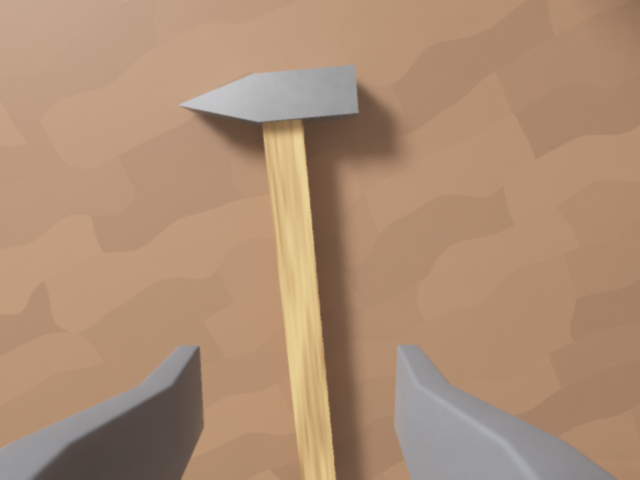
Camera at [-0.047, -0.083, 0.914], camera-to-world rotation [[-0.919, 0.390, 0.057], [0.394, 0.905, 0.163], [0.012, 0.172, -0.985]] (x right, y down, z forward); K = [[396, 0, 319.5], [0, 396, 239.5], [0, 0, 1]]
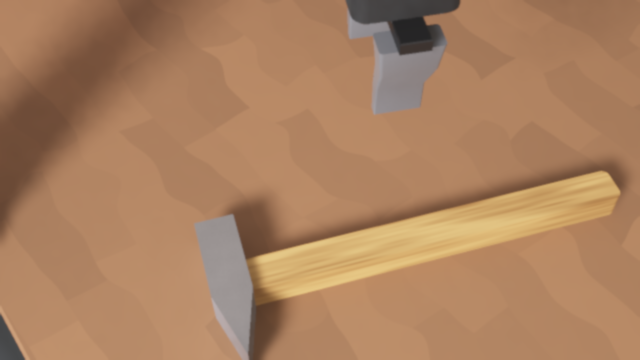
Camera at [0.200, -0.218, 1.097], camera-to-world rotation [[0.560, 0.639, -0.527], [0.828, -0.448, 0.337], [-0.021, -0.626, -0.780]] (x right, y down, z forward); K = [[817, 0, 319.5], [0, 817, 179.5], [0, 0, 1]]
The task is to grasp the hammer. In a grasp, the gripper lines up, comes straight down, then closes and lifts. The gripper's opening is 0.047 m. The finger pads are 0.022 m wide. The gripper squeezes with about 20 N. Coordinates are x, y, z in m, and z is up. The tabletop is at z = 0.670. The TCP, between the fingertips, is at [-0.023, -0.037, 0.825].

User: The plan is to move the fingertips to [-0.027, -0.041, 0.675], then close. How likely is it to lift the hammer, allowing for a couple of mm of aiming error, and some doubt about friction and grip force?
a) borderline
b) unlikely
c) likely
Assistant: a

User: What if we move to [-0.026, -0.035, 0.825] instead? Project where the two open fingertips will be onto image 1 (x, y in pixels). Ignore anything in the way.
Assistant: [216, 392] and [409, 391]

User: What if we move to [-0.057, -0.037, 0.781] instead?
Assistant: [326, 283] and [461, 283]

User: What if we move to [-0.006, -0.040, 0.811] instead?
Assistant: [155, 374] and [323, 373]

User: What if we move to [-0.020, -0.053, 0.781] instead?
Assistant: [208, 282] and [344, 282]

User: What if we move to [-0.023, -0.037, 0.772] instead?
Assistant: [241, 311] and [366, 311]

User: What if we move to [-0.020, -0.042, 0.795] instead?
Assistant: [214, 326] and [362, 325]

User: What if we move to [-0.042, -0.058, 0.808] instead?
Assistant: [248, 265] and [419, 264]
